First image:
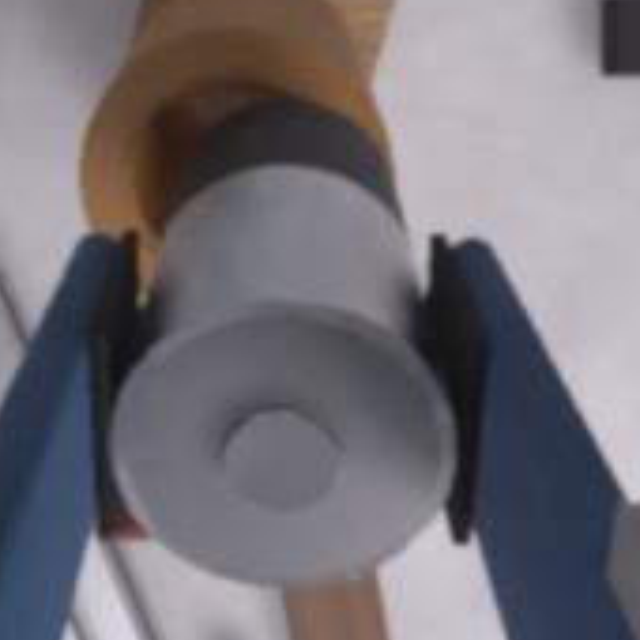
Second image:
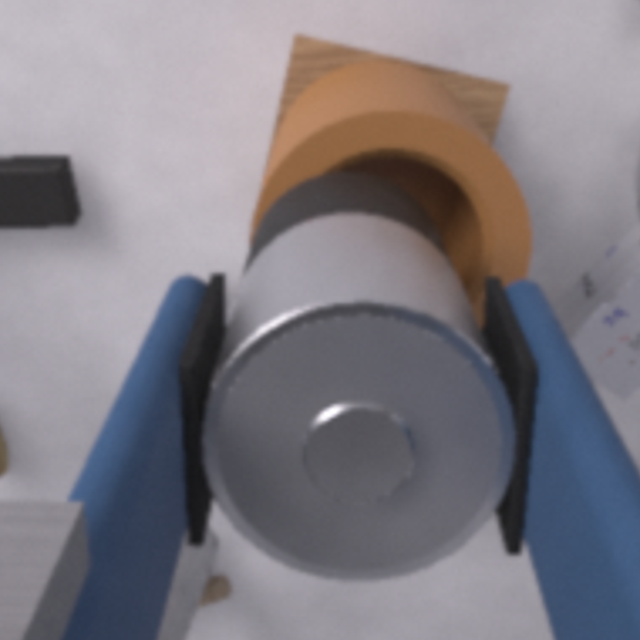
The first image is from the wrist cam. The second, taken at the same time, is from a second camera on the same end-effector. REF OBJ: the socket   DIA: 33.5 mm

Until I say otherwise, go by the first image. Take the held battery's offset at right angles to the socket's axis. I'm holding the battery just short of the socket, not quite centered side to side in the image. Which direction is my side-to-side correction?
Leftward.
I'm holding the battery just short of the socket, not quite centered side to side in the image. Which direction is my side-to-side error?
Rightward.
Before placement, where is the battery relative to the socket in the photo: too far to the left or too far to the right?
It's too far to the right.
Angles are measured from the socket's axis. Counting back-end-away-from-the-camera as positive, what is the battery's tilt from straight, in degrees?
2 degrees
